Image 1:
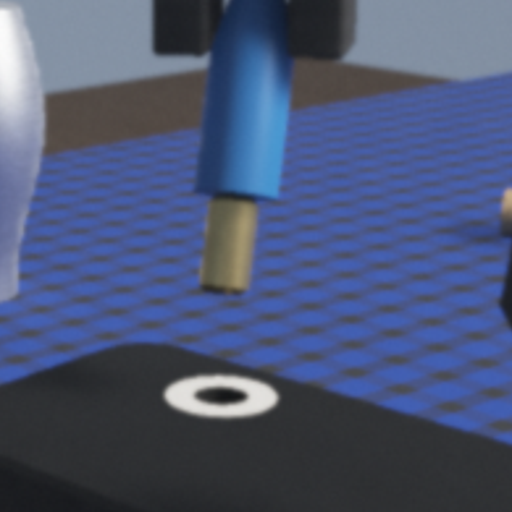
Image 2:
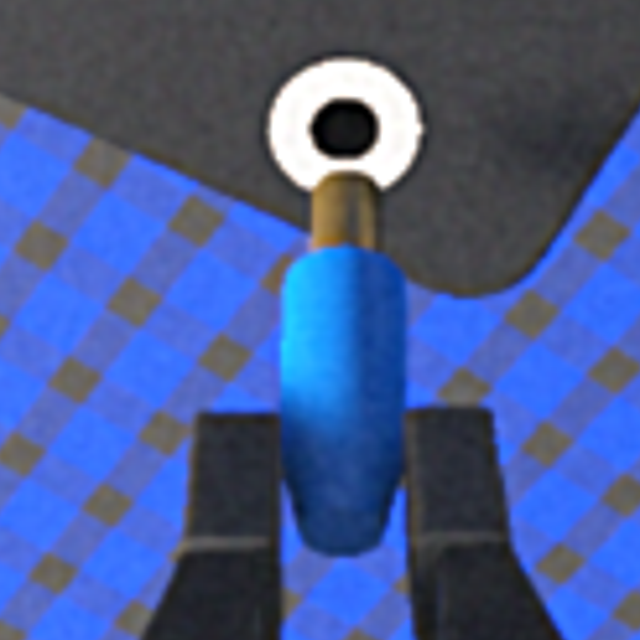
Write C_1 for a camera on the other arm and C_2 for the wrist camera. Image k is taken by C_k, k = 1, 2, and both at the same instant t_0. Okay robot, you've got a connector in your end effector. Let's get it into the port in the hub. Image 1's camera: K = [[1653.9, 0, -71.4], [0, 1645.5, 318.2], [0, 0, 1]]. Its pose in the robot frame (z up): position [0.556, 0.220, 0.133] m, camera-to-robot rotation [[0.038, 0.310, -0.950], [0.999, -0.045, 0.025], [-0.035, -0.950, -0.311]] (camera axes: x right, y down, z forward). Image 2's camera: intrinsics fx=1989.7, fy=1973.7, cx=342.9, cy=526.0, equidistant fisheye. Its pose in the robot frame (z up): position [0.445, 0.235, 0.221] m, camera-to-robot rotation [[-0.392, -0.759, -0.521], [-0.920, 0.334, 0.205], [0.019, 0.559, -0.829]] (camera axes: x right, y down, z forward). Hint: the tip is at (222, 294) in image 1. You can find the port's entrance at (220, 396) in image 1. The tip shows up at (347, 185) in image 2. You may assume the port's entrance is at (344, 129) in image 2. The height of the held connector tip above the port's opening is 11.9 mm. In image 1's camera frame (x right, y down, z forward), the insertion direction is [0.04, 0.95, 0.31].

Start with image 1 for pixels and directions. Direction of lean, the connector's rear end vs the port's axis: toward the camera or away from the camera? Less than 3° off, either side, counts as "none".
Away
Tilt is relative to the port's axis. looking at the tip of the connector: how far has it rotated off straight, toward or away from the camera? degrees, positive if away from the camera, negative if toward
-20°
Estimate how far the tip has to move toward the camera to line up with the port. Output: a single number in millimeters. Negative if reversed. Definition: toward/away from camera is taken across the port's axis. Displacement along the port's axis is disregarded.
0
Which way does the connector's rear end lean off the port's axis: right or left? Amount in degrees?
Right, 6°
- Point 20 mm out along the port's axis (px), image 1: (224, 223)
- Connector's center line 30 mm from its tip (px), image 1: (255, 23)
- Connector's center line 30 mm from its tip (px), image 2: (342, 491)
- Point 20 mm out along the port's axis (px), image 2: (350, 230)
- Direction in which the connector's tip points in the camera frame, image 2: [0.01, -0.81, 0.58]
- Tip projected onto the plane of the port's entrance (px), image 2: (344, 127)
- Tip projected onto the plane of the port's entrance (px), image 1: (220, 396)
